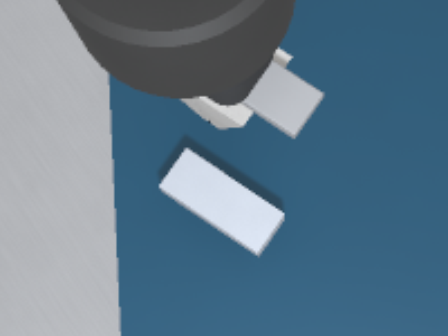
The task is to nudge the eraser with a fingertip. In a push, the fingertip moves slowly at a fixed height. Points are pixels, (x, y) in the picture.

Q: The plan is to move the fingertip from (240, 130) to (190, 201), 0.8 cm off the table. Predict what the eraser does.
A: It slides, and turns counterclockwise by about 45° (seen from above).

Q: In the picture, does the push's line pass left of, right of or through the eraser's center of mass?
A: Left of it

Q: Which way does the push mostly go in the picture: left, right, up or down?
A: down
